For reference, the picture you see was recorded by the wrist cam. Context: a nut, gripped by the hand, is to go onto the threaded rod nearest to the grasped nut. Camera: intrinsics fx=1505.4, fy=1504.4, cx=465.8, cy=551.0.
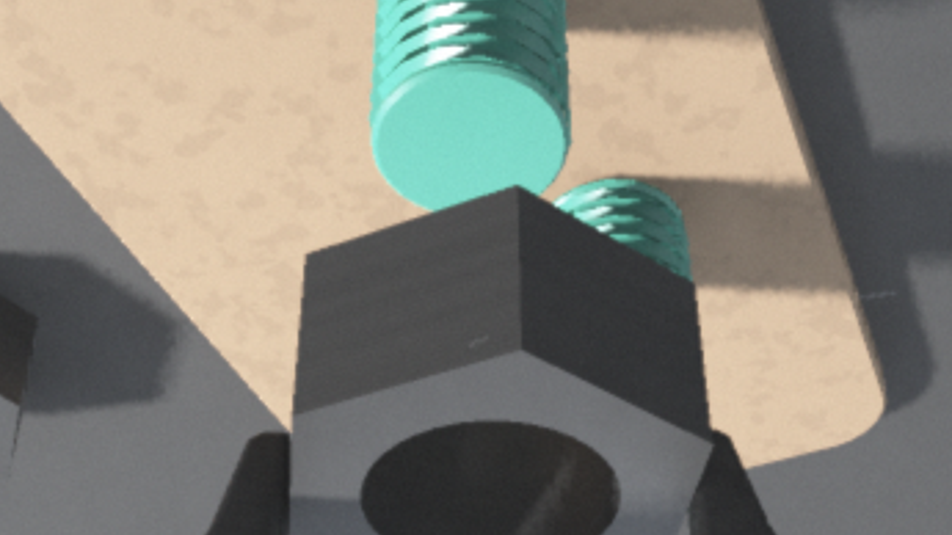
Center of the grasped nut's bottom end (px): (489, 341)
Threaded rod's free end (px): (470, 148)
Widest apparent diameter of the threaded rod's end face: 187 px
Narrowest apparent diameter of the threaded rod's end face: 144 px
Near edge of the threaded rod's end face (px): (469, 72)
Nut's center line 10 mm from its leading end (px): (489, 432)
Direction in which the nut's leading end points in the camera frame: [0.00, -0.83, 0.55]
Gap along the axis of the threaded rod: 26 mm
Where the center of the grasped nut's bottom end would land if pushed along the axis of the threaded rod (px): (487, 139)

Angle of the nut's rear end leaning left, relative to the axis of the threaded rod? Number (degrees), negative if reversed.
0.0

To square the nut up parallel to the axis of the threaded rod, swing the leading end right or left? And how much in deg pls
0.0°

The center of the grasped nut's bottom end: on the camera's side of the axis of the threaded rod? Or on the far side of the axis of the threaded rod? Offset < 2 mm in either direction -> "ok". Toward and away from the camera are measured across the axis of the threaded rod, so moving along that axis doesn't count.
ok

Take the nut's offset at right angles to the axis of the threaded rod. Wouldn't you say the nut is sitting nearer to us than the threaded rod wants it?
Yes
